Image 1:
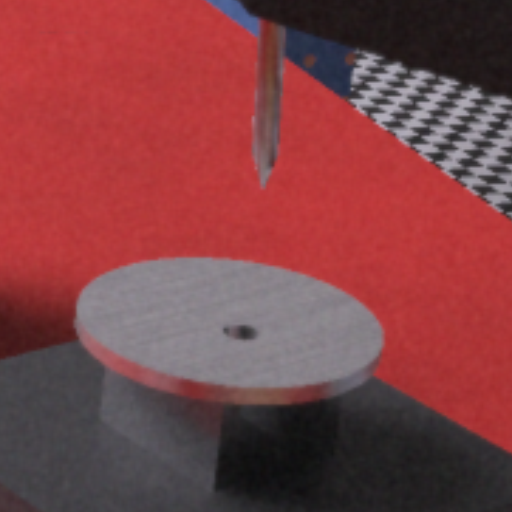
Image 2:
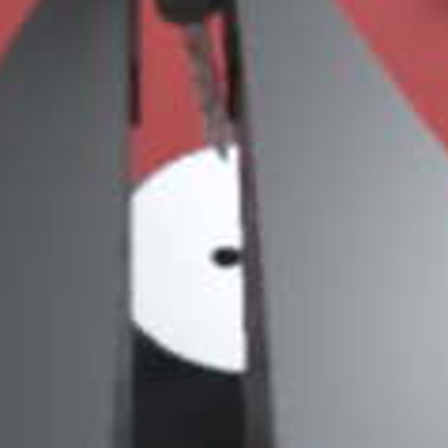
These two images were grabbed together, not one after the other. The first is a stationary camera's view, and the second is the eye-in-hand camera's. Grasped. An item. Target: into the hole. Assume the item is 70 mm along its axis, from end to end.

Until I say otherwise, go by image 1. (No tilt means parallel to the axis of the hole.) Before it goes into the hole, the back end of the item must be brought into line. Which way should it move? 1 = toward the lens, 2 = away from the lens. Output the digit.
2
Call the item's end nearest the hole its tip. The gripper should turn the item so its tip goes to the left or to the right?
So the tip goes to the left.
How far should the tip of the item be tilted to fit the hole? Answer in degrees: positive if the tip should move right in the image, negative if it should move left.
-3.3°
